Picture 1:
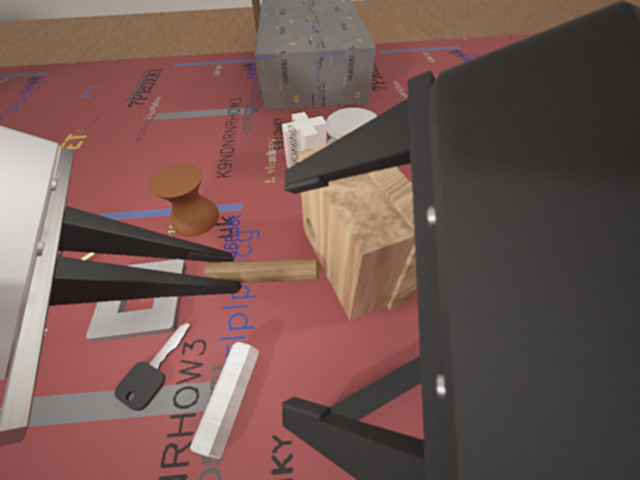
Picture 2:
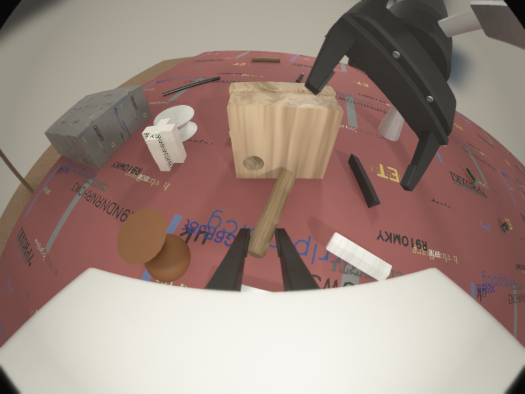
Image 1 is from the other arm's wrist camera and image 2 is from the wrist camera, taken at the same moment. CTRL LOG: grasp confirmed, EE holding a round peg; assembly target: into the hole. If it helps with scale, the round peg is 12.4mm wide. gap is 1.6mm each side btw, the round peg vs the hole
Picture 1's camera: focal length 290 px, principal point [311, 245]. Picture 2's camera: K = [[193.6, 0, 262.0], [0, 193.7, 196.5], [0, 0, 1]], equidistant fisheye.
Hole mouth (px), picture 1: [310, 229]
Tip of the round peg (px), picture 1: [318, 270]
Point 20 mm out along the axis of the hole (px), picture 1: [280, 239]
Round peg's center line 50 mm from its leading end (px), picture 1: [233, 272]
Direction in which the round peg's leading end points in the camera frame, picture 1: [1.00, -0.03, -0.03]
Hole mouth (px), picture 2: [253, 163]
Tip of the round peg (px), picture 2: [288, 174]
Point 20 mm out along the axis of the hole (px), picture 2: [252, 184]
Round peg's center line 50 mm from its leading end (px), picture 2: [264, 231]
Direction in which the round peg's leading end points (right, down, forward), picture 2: [0.37, -0.76, 0.54]
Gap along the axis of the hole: 5.6 mm
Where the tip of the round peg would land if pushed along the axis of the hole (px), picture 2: [287, 169]
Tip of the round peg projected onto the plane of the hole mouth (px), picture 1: [327, 266]

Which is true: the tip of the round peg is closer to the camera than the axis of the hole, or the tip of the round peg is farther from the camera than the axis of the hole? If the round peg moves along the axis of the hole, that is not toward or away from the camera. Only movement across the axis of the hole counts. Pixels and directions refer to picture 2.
Farther

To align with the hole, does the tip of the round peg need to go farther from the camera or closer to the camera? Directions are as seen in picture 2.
Closer
